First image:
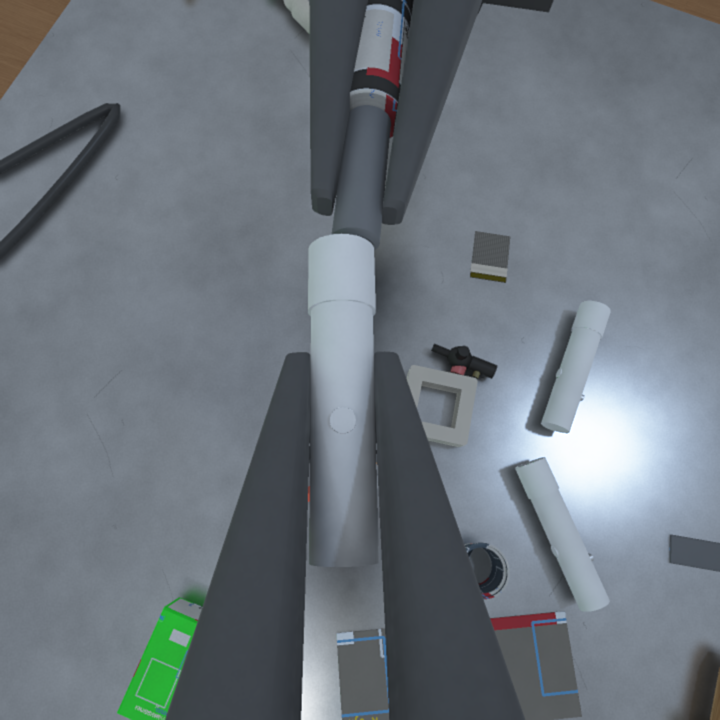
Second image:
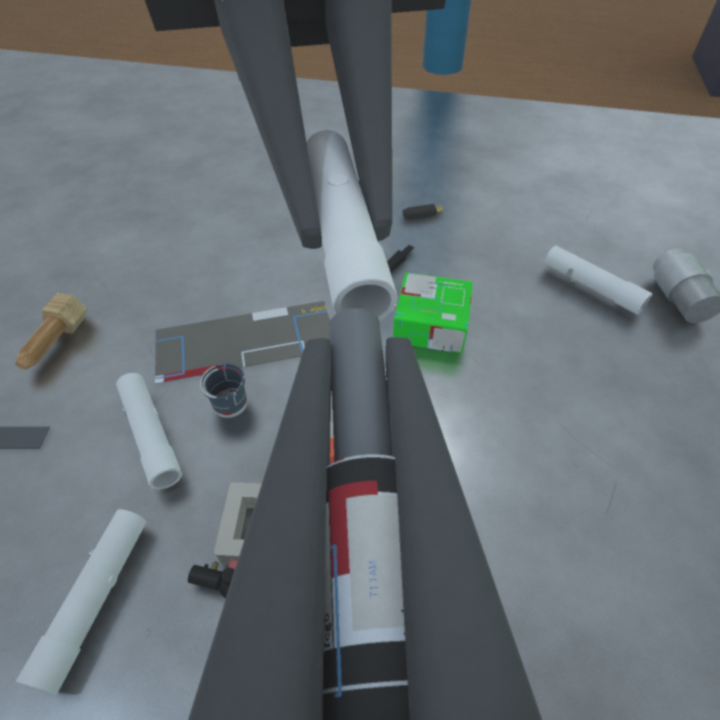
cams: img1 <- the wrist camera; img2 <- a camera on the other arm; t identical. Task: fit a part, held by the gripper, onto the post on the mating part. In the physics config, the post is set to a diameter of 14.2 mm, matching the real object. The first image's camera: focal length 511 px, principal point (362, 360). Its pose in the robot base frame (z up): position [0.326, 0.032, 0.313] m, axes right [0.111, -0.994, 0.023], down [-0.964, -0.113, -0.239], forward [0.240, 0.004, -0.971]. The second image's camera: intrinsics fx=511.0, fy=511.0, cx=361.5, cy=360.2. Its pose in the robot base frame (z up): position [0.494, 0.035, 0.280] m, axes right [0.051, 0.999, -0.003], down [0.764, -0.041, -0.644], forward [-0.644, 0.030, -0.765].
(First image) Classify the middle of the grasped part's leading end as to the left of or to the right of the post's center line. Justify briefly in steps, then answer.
Leading end at (341, 249), post at (354, 245)
Gap along the axis ≈ 3.5 mm
Pushed straight on, it lands at (342, 238)
Its miss has a component of 12.9 px to the left
Scale that way ≈ 3.51 px/mm
Offset = 12.9 / 3.51 = 3.7 mm
=> Left
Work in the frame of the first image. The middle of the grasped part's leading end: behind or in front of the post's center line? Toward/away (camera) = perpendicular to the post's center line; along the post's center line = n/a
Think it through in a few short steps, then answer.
The first image: leading end at (341, 249), post at (354, 245)
The second image: leading end at (365, 303), post at (354, 321)
Let g be the gap along the axis, d the offset away from the first image's camera, and s the offset to the right in the first image
s ≈ -3.7 mm
In the first image it looks 1.5 mm out along the axis: 0.86 g + 0.51 d + 0.01 s = 1.5
In the second image it looks 4.6 mm out along the axis: 0.77 g - 0.64 d - 0.01 s = 4.6
Solving: g = 3.5 mm, d = -2.9 mm
=> In front
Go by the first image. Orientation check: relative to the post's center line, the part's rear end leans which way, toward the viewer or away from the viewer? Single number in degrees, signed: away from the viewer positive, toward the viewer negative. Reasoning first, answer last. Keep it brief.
Leading end at (341, 249)
50 mm back along its center line: (342, 428)
If it were straight, that would be at (320, 425)
The difference has a component of 1.5 px away from the viewer
At about 0.74 px/mm, that's 1.5 / 0.74 = 2.0 mm
Its rear end leans asin(2.0 / 50) = 2° that way, so its leading end points toward the viewer
=> 2
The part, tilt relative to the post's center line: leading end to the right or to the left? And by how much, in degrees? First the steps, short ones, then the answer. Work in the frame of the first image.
Leading end at (341, 249)
50 mm back along its center line: (342, 428)
If it were straight, that would be at (320, 425)
The difference has a component of 22.9 px to the right
At about 3.98 px/mm, that's 22.9 / 3.98 = 5.8 mm
Its rear end leans asin(5.8 / 50) = 7° that way, so its leading end points to the left
=> Left, 7°
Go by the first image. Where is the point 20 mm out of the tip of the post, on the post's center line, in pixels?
(347, 309)
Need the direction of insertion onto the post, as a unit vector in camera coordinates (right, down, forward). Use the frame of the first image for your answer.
[0.09, -0.94, 0.31]
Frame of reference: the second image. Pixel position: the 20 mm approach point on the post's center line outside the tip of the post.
(350, 270)
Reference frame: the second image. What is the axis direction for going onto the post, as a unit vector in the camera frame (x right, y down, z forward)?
[0.07, 0.81, -0.58]
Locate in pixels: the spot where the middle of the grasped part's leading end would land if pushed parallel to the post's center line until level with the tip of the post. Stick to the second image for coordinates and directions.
(366, 313)
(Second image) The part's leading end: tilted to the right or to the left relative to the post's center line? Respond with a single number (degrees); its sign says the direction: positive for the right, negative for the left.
7
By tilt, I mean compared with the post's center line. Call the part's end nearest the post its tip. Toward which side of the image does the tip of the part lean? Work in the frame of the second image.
Right
